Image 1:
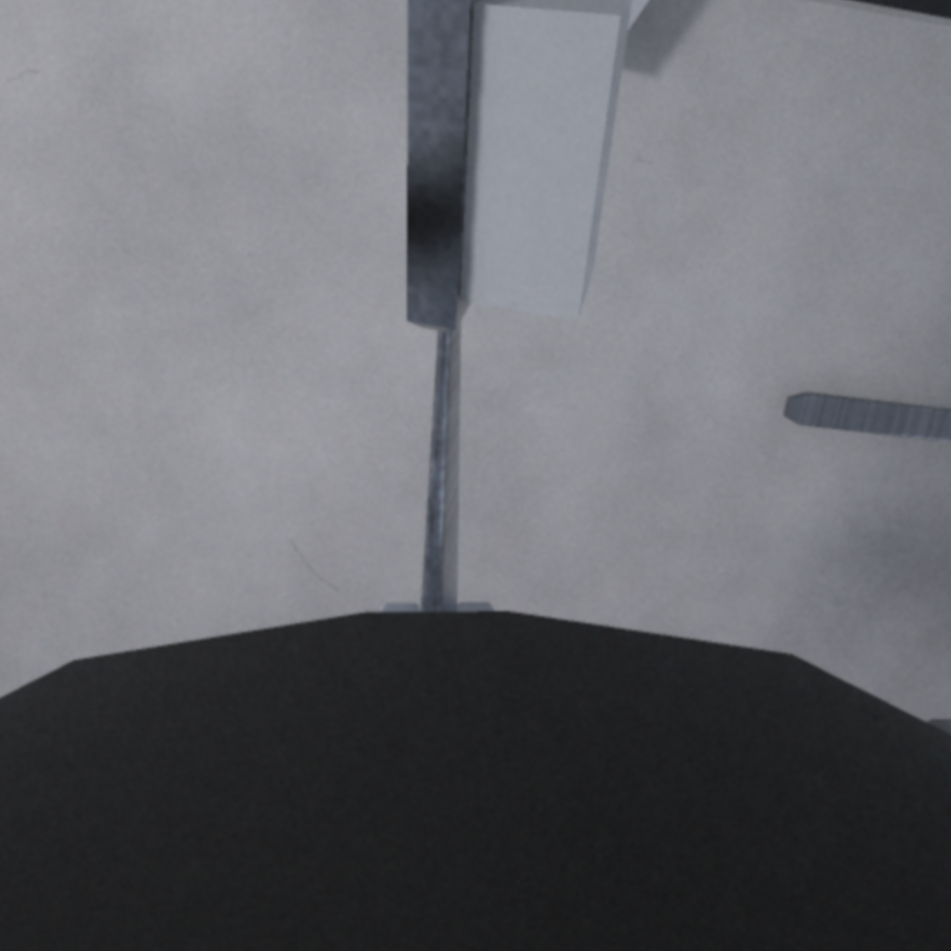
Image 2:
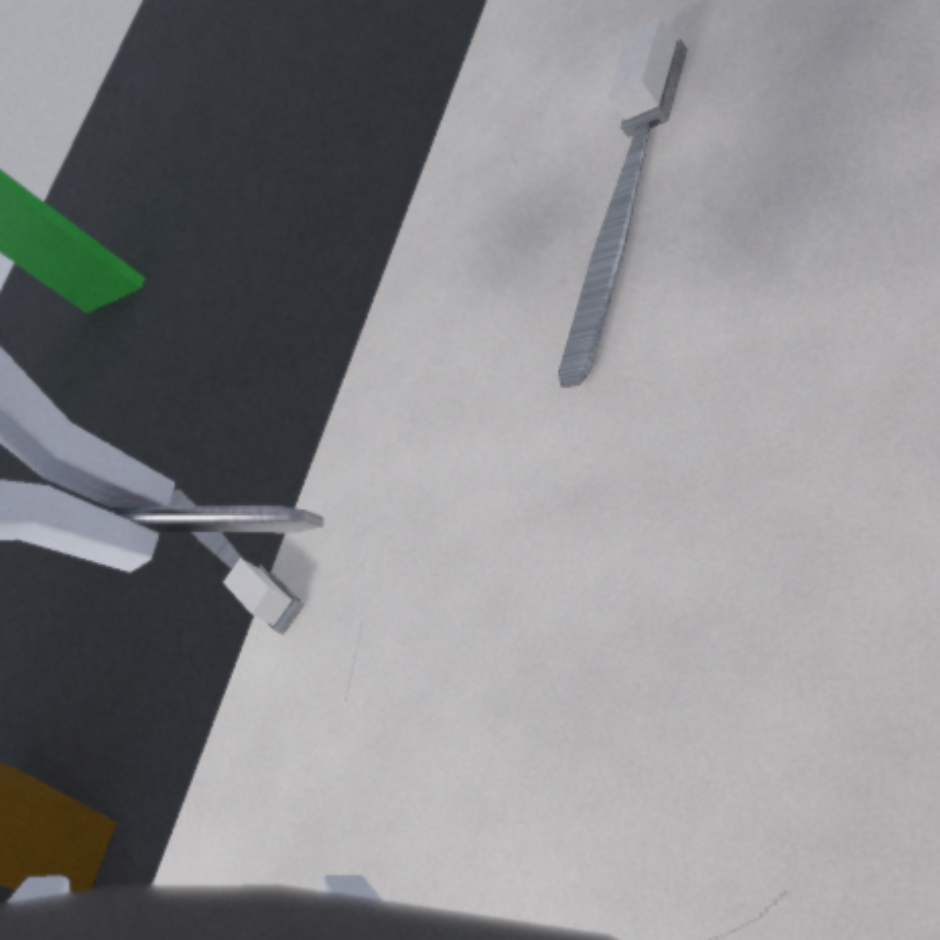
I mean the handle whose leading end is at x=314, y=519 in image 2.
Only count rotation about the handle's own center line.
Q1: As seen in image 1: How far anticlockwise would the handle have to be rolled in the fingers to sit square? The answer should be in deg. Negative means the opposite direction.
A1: 17
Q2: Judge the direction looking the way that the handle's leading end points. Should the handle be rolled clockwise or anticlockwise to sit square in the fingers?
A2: anticlockwise
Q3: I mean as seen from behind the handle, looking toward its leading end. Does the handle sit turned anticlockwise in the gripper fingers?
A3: no
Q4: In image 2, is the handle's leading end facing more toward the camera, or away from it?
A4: toward
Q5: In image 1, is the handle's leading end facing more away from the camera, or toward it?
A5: away
